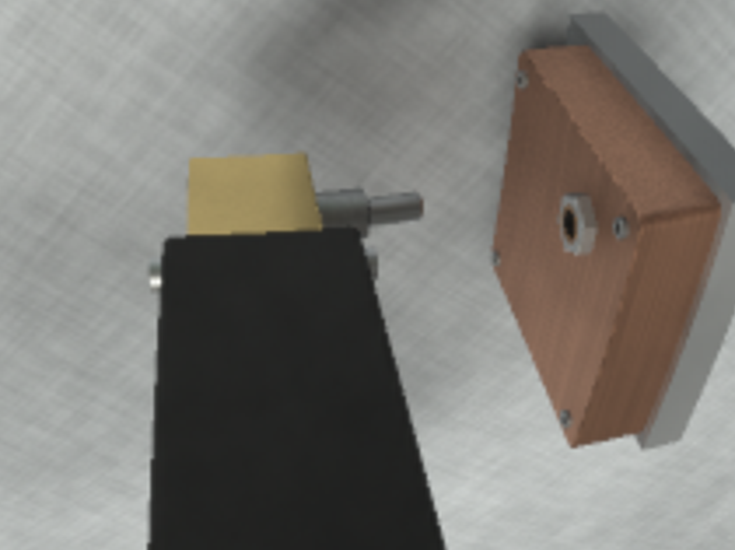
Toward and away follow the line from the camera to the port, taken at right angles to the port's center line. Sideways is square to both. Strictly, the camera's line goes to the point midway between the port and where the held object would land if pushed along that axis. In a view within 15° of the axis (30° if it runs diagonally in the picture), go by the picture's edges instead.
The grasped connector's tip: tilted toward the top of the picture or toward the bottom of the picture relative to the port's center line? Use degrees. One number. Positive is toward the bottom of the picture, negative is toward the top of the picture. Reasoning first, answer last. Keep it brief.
Tip at [421, 205]
10 mm back along its center line: [368, 212]
If it were straight, that would be at [367, 210]
The difference has a component of 2.2 px toward the bottom of the picture
At about 5.37 px/mm, that's 2.2 / 5.37 = 0.4 mm
Its rear end leans asin(0.4 / 10) = 2° that way, so its tip points toward the top of the picture
Answer: -2
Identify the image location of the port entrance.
[569, 224]
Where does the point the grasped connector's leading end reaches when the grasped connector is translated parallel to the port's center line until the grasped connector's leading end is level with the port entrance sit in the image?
[562, 189]
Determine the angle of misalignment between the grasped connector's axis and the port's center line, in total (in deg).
4
